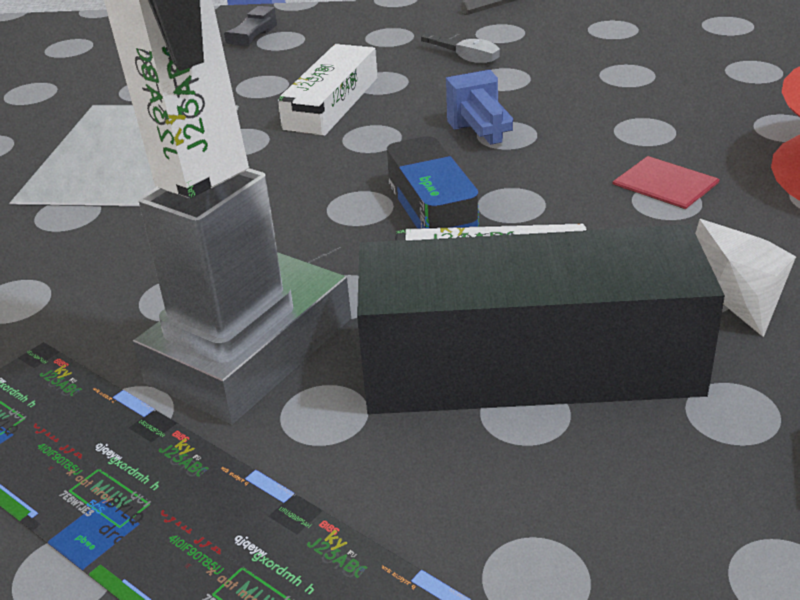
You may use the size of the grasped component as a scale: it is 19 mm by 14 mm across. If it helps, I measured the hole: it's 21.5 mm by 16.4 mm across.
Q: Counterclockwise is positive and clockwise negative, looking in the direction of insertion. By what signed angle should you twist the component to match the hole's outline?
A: +7.1°
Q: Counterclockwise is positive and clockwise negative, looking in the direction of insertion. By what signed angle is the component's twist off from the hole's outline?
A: -7.1°
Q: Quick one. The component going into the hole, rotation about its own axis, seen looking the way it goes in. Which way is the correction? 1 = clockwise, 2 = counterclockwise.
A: 2
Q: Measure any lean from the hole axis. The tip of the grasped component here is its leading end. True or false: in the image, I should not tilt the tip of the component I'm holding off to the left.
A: False
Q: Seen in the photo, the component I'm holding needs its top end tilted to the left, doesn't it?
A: No
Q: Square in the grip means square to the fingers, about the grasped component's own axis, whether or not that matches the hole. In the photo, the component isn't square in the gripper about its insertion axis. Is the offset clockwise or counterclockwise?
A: Counterclockwise
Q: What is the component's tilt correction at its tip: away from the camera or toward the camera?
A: The tip needs 5.0° away from the camera.
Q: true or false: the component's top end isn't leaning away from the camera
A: false
